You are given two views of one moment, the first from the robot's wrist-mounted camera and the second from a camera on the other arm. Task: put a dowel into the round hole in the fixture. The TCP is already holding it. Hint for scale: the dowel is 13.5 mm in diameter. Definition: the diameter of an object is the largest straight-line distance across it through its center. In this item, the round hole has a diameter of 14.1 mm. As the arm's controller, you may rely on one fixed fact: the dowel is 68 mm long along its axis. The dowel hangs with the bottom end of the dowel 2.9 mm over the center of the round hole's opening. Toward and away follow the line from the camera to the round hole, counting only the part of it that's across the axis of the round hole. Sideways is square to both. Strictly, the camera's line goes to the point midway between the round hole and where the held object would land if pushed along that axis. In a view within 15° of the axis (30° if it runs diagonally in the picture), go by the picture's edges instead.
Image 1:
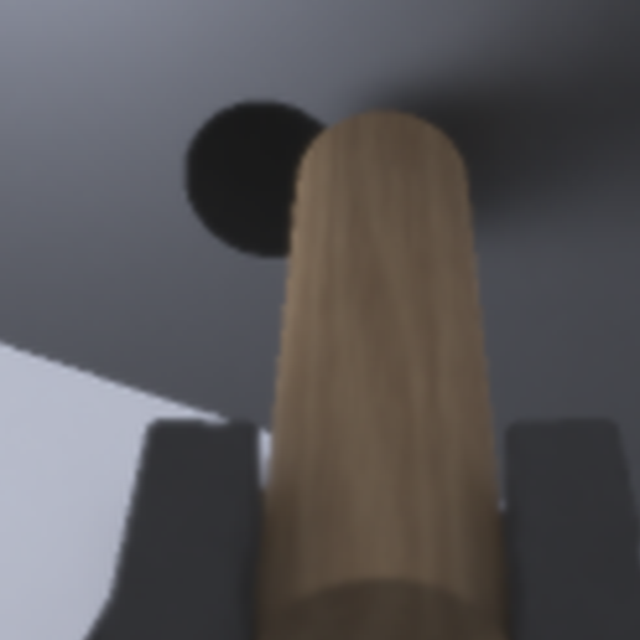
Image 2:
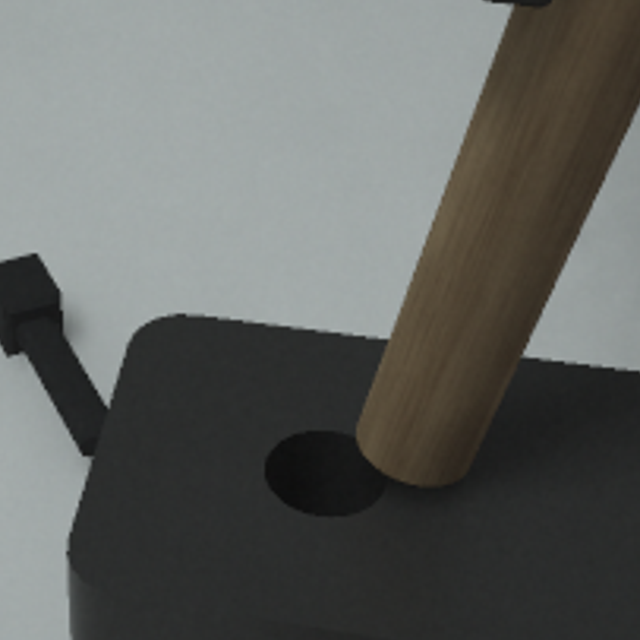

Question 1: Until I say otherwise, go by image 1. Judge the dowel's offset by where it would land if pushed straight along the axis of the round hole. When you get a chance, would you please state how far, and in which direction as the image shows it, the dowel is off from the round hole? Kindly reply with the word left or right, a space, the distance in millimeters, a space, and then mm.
right 8.7 mm
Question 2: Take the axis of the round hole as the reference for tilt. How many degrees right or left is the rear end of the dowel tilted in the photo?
8° right.
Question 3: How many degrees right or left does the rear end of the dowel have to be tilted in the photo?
8° left.
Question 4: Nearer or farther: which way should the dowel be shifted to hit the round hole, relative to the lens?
Farther
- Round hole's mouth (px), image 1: (267, 180)
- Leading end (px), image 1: (382, 189)
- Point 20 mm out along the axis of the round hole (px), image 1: (212, 279)
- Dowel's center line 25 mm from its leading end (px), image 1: (382, 325)
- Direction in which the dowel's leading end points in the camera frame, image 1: [0.00, -0.19, 0.98]
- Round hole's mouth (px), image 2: (325, 472)
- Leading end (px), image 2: (414, 444)
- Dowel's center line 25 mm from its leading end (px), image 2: (491, 259)
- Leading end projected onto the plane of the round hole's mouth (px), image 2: (409, 462)
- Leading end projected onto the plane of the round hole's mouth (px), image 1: (387, 176)
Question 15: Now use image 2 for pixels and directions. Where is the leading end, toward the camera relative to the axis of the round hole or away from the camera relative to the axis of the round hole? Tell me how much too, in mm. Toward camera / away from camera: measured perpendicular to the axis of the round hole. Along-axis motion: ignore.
3.9 mm away
